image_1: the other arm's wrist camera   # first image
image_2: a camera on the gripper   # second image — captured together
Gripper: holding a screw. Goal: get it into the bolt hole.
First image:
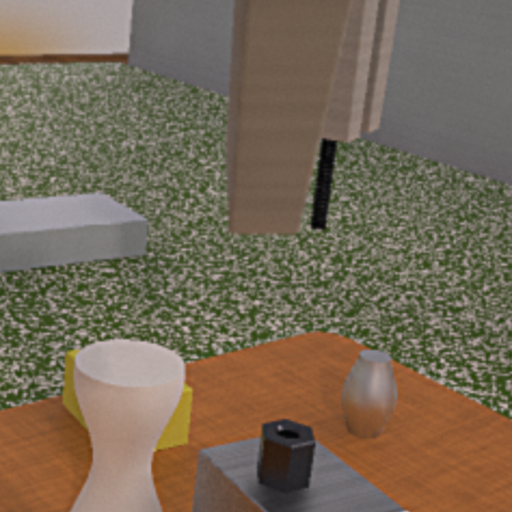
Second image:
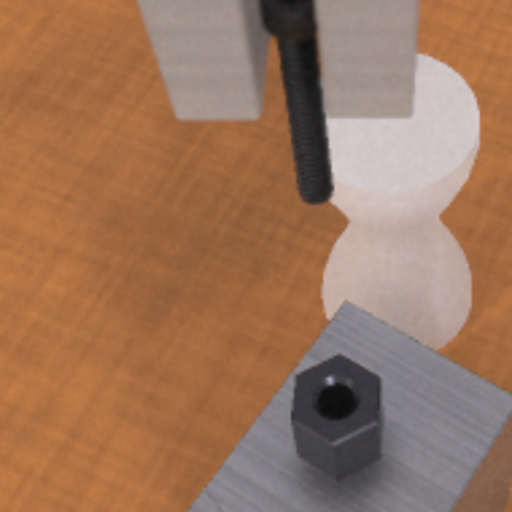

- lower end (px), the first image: [317, 227]
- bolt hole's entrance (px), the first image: [288, 431]
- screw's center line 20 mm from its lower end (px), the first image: [328, 143]
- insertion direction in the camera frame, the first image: [-0.09, 0.95, 0.30]
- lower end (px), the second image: [316, 191]
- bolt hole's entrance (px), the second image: [336, 397]
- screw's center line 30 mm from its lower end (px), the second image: [293, 8]
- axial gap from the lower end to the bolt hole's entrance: 5.3 cm
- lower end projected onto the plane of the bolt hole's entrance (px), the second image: [342, 397]
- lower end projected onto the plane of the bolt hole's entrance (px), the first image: [290, 430]

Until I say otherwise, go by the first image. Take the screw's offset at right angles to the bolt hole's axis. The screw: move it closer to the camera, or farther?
Closer

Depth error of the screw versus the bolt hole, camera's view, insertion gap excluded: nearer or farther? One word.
farther

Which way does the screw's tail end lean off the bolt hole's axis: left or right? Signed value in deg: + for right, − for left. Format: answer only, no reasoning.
-0.3

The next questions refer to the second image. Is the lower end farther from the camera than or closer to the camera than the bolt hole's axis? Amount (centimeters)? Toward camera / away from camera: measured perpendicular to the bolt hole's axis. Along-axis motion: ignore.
0.0 cm
